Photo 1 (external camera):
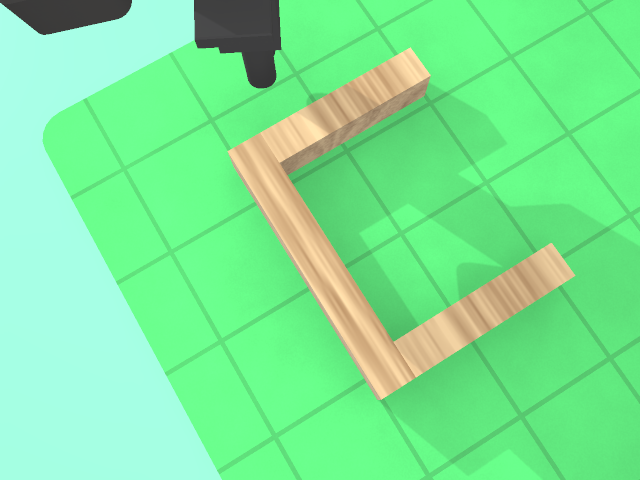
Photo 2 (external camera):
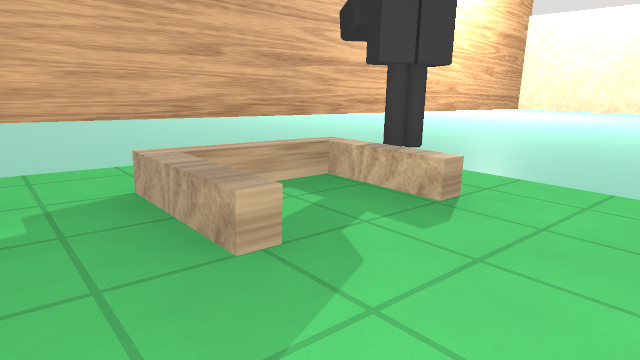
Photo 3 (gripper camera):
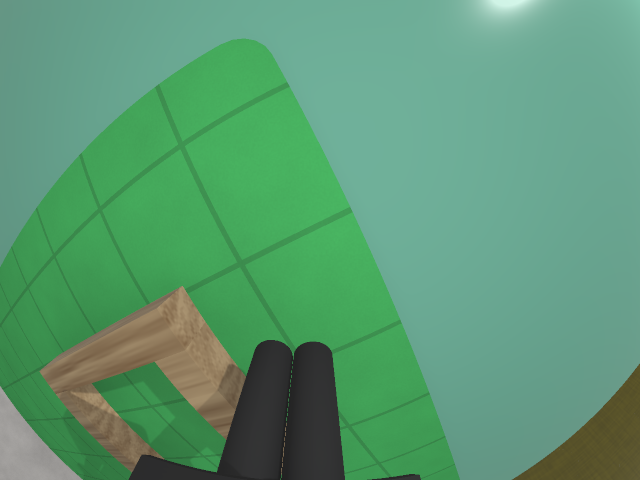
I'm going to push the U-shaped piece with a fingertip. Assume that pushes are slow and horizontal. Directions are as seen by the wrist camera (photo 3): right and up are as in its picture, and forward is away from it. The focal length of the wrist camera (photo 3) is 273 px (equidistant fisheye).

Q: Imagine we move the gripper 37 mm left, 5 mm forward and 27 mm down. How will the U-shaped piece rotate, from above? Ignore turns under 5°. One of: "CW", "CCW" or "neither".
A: neither

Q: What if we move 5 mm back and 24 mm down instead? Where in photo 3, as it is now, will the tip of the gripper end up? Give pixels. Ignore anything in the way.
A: [294, 418]
